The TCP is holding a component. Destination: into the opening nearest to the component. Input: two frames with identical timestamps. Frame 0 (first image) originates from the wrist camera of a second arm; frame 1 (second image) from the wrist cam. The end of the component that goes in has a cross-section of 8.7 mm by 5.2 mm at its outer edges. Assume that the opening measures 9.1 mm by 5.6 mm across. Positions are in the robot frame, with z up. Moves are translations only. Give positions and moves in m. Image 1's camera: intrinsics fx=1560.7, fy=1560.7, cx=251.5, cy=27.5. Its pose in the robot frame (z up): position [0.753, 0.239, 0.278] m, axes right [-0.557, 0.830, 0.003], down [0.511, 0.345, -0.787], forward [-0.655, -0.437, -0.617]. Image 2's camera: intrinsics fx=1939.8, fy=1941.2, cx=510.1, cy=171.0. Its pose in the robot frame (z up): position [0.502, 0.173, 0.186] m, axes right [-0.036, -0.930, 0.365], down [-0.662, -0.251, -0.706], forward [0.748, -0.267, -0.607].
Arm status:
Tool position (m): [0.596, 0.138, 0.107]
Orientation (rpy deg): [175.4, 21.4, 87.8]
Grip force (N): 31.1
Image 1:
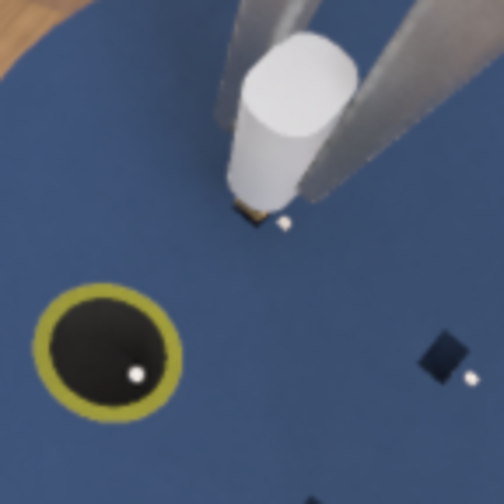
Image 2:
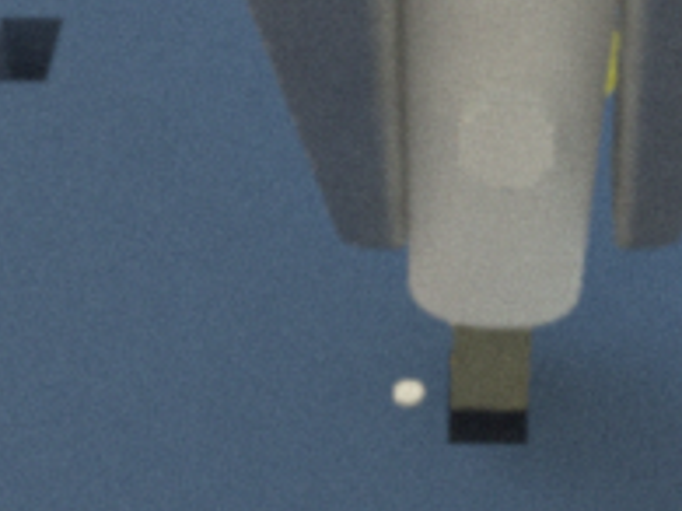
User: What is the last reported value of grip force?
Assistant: 31.1 N
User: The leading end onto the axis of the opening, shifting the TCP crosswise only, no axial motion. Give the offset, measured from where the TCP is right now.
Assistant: [0.000, 0.000, 0.000]
